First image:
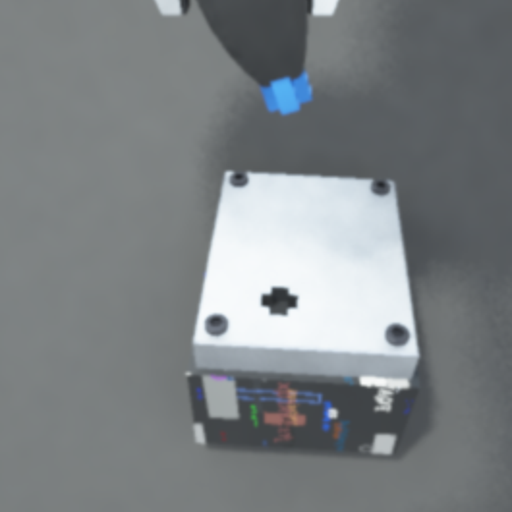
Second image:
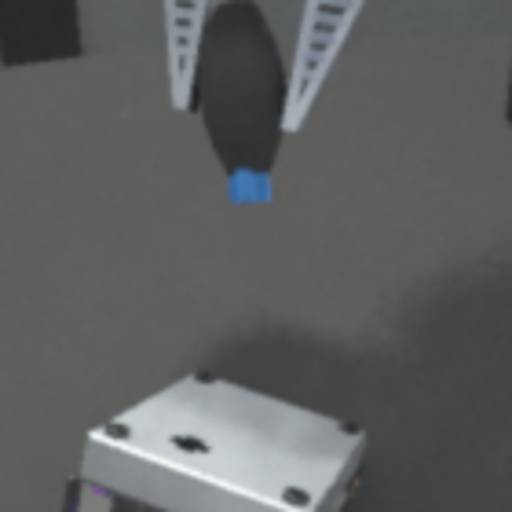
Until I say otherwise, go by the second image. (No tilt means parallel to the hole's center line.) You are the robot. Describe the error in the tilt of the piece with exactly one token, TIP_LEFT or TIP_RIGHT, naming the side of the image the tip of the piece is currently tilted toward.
TIP_RIGHT
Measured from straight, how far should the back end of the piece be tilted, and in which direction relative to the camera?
8°, toward the camera
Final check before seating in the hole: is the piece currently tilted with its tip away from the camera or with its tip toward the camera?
It is tilted with its tip 8° toward the camera.
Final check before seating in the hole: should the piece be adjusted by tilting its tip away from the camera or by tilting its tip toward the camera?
It should be adjusted by tilting its tip 8° away from the camera.
